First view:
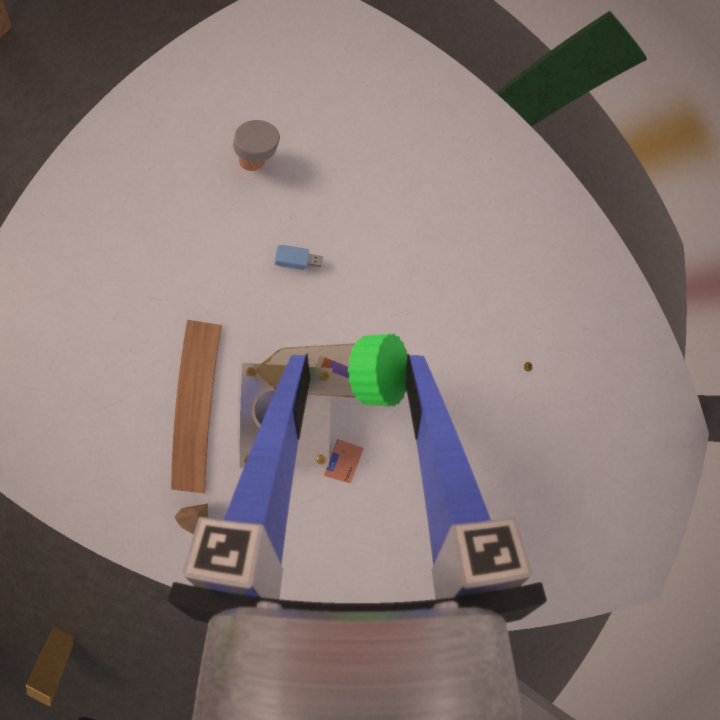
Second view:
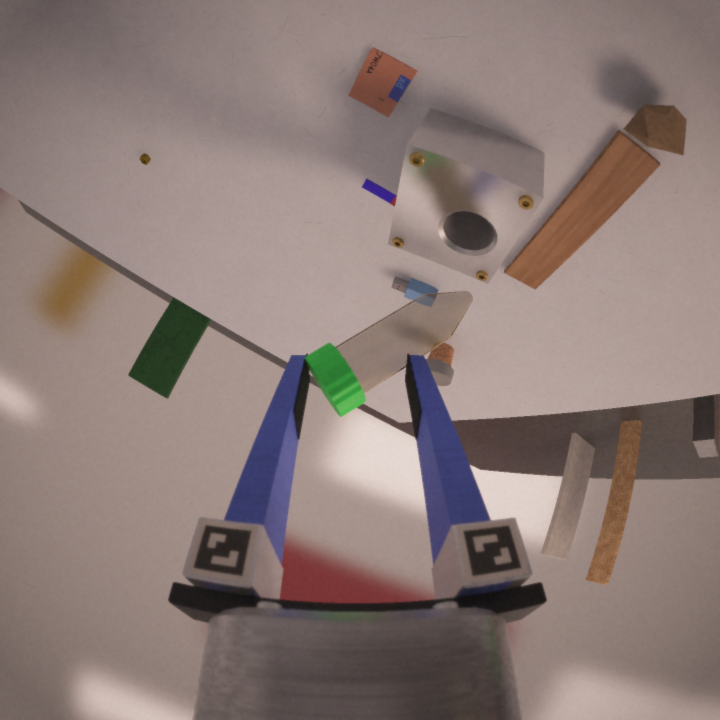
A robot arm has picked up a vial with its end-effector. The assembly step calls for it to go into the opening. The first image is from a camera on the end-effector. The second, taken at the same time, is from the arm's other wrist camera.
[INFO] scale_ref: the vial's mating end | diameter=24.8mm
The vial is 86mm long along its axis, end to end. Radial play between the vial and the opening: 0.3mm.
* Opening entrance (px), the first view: (274, 410)
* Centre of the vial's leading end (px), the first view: (259, 371)
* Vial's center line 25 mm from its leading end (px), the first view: (289, 370)
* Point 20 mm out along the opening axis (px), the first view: (279, 414)
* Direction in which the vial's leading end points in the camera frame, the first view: [-0.84, 0.03, 0.55]
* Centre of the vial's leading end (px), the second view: (468, 296)
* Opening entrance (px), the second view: (467, 234)
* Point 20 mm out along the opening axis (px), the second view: (458, 263)
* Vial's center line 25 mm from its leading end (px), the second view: (431, 319)
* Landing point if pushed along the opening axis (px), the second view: (475, 272)
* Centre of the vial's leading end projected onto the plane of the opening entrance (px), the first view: (256, 371)
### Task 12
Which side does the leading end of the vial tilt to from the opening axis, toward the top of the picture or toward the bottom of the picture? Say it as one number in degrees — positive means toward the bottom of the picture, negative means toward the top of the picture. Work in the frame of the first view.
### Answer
0.5
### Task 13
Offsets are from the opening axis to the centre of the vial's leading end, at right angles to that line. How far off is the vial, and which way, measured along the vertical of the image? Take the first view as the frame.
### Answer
25.1 mm toward the top
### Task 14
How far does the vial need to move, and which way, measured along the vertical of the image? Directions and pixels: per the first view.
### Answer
25.1 mm toward the bottom
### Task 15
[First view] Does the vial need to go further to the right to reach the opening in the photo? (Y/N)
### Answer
Y
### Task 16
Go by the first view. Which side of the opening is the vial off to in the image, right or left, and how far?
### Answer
Left, 11.4 mm
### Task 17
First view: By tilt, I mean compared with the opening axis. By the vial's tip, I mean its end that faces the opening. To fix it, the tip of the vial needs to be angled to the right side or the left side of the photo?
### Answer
It needs to be angled to the right side.
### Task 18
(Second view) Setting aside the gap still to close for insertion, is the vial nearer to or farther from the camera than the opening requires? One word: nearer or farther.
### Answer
farther
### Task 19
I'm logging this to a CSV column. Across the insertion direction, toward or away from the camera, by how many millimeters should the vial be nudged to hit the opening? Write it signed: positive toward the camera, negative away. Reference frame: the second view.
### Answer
26.0
